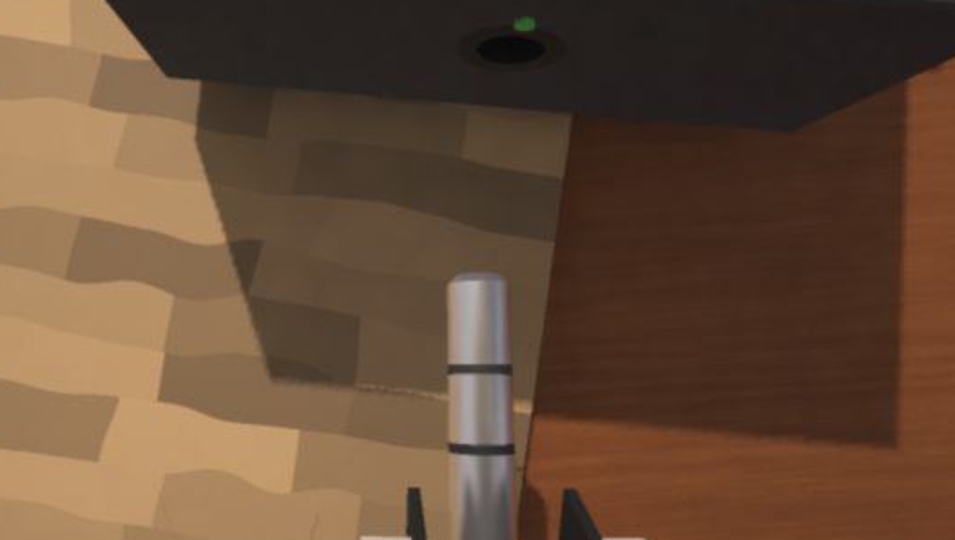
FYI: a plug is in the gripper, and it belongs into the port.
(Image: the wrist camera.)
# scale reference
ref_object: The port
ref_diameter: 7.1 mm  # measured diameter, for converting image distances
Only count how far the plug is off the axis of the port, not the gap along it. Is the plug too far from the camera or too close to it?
Too close to the camera, by 0.9 mm.
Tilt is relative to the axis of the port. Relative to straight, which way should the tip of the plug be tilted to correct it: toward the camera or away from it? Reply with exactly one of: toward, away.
toward
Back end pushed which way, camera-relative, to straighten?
Away from the camera.
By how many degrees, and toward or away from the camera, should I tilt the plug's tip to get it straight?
4 degrees, toward the camera.
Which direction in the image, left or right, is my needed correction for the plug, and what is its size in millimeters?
Right, 1.6 mm
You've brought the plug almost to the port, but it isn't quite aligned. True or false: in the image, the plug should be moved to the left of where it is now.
False
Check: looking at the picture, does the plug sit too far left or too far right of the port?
Too far left
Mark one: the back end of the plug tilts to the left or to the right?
right
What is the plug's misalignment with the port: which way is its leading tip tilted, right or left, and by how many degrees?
Left, 6 degrees
